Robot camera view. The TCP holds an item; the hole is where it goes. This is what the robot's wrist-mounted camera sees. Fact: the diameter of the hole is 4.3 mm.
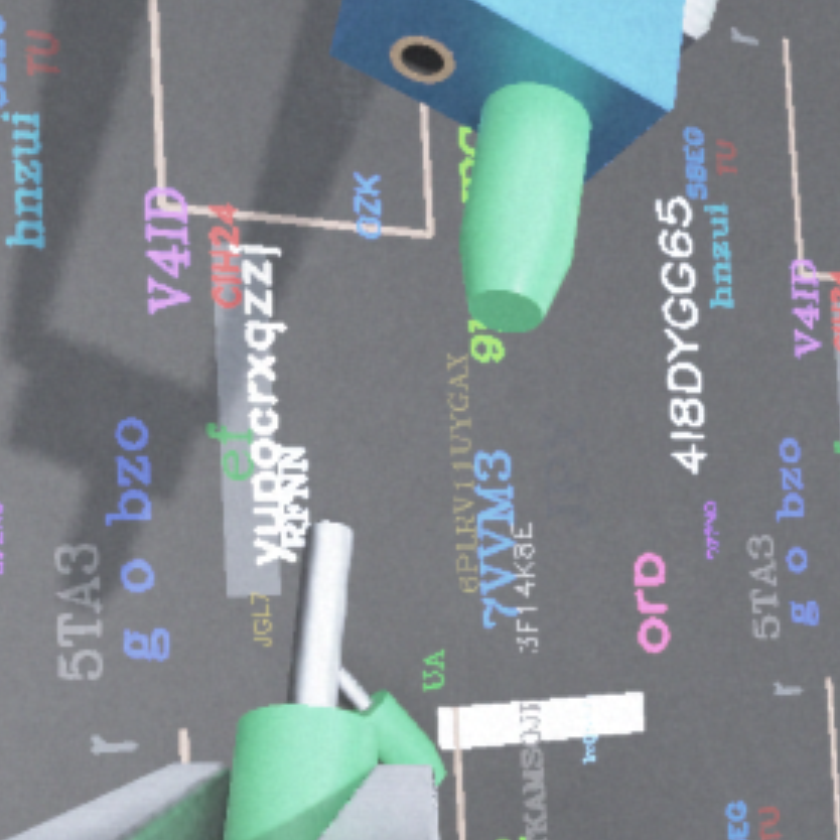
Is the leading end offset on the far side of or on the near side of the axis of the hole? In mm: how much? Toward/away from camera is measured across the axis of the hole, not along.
Far side, 1.0 mm
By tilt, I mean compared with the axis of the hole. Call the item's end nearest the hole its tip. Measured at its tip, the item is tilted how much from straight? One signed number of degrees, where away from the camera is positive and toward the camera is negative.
+3°
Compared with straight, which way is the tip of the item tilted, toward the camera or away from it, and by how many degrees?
Away from the camera, 3°
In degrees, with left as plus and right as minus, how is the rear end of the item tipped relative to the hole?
-5°
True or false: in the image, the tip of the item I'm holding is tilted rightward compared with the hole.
False
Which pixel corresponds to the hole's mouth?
(422, 59)
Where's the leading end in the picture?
(329, 526)
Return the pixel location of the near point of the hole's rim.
(425, 44)
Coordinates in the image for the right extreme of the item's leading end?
(346, 528)
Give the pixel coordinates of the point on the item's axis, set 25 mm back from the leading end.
(300, 816)
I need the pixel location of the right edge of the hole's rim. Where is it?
(444, 65)
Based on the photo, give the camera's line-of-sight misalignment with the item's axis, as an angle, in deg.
63°
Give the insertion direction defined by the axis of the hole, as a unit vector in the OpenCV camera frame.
[0.10, -0.90, 0.43]
